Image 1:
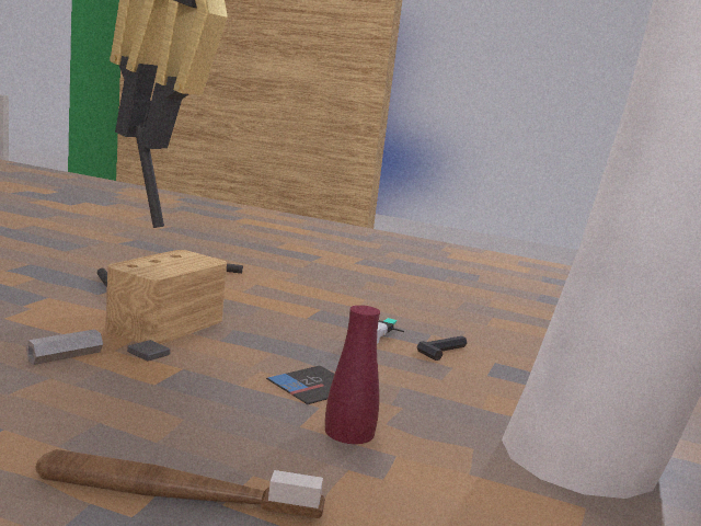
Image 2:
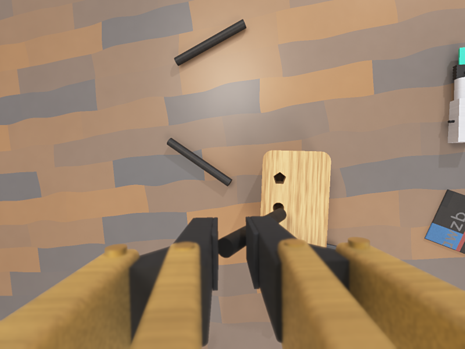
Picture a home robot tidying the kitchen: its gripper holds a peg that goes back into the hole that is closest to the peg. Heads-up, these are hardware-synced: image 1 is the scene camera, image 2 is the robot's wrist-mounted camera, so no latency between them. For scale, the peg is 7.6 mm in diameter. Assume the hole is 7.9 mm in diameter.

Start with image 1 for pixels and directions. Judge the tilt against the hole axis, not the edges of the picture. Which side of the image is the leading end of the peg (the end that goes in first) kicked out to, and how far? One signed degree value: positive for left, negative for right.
-13°
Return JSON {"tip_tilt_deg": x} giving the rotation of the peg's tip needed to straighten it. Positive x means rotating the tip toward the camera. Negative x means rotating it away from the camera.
{"tip_tilt_deg": -11}
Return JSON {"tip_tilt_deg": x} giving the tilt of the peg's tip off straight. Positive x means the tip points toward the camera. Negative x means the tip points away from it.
{"tip_tilt_deg": 11}
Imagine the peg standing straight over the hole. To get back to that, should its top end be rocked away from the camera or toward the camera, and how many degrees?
Toward the camera, 11 degrees.
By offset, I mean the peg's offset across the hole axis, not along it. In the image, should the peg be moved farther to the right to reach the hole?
No
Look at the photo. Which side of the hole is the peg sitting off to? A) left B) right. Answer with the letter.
B
